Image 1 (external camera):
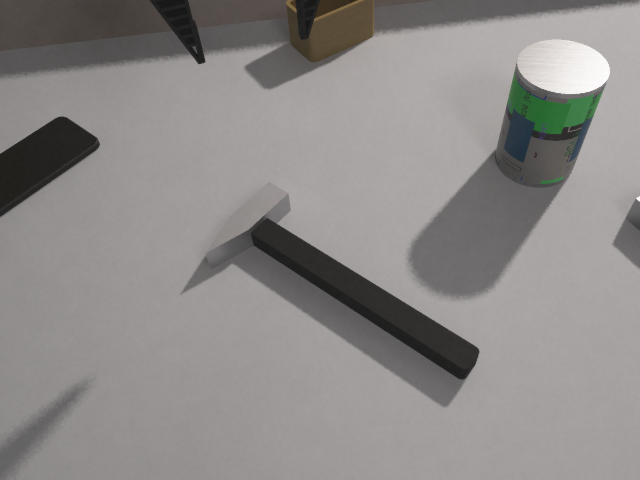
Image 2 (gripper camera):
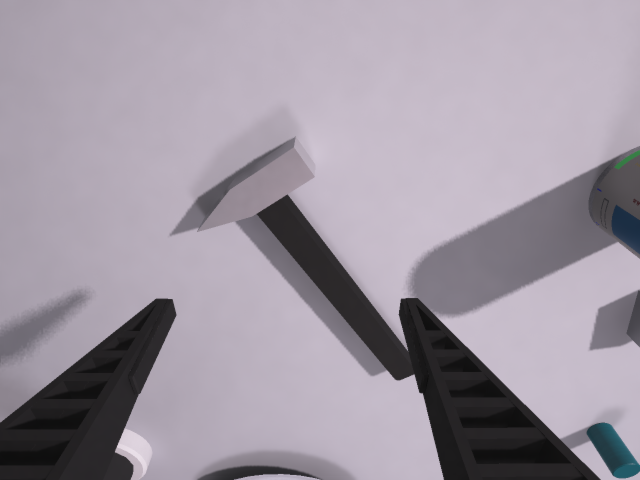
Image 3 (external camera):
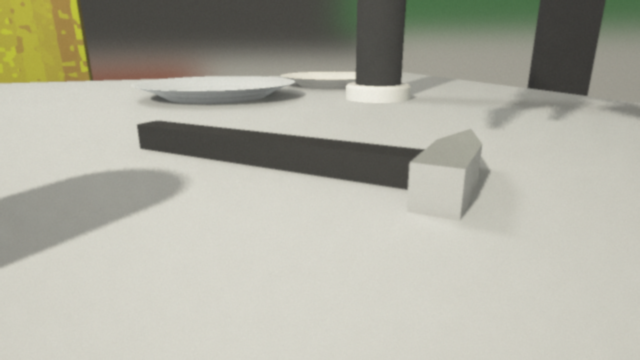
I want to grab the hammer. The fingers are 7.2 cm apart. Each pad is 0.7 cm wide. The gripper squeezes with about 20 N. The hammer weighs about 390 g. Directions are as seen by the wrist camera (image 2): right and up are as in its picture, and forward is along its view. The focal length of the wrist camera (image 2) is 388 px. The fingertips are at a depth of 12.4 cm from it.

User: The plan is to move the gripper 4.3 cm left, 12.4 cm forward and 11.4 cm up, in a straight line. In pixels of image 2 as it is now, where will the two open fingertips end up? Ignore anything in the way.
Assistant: (180, 95) and (292, 95)

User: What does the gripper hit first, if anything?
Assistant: Nothing

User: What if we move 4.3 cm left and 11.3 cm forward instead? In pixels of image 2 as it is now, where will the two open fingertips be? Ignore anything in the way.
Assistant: (174, 274) and (291, 274)

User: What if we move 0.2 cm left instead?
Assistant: (168, 306) and (392, 306)

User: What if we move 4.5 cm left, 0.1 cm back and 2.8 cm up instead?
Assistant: (34, 219) and (259, 218)

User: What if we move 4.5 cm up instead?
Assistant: (175, 166) and (399, 166)
